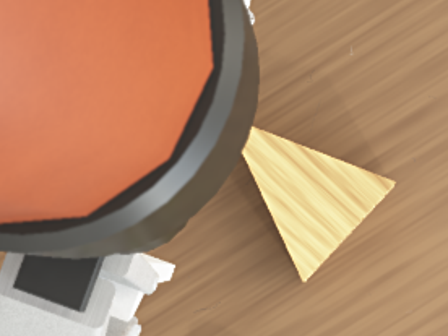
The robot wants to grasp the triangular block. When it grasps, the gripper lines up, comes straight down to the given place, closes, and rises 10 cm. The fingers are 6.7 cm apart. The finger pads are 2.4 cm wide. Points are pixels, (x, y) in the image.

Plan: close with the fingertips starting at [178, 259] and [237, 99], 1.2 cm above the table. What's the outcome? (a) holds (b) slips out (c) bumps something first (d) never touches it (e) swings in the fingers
a
